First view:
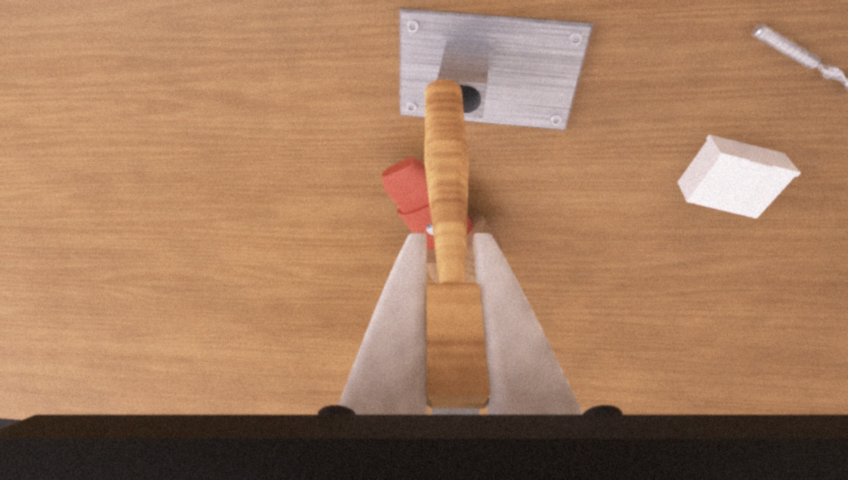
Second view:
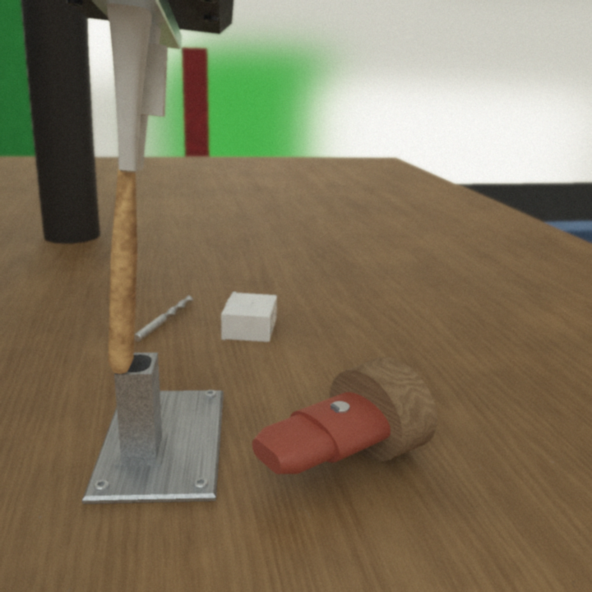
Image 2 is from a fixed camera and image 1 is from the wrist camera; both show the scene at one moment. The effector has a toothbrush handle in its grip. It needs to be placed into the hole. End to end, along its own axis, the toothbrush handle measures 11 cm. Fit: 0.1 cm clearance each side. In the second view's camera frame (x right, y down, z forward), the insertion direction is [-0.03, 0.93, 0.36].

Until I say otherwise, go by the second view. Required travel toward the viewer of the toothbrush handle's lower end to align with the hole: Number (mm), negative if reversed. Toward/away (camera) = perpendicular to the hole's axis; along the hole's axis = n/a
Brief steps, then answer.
The second view: leading end at (120, 369), hole at (136, 363)
The first view: leading end at (442, 85), hole at (460, 99)
Let g be the gap along the axis, d the offset away from the second view's camera, and s the offset to the right in the second view
s ≈ -5.7 mm
In the second view it looks -1.8 mm out along the axis: 0.89 g + 0.45 d + 0.01 s = -1.8
In the first view it looks -6.5 mm across the axis (right is positive): 0.97 d + 0.25 s = -6.5
Solving: g = 0.7 mm, d = -5.2 mm
=> -5.2

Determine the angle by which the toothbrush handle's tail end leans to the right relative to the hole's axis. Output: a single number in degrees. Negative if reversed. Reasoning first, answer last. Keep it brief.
Leading end at (120, 369)
50 mm back along its center line: (125, 228)
If it were straight, that would be at (110, 231)
The difference has a component of 15.0 px to the right
At about 3.17 px/mm, that's 15.0 / 3.17 = 4.7 mm
Its tail end leans asin(4.7 / 50) = 5° that way, so its leading end points to the left
=> +5

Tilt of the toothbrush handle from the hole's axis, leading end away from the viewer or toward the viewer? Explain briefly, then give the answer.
Leading end at (120, 369)
50 mm back along its center line: (125, 228)
If it were straight, that would be at (110, 231)
The difference has a component of 4.1 px away from the viewer
At about 0.79 px/mm, that's 4.1 / 0.79 = 5.2 mm
Its tail end leans asin(5.2 / 50) = 6° that way, so its leading end points toward the viewer
=> Toward
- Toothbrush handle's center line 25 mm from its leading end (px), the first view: (444, 128)
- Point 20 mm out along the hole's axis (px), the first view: (456, 128)
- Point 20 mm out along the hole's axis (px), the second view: (133, 312)
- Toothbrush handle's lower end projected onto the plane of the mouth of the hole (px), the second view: (120, 371)
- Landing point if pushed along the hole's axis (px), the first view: (443, 85)
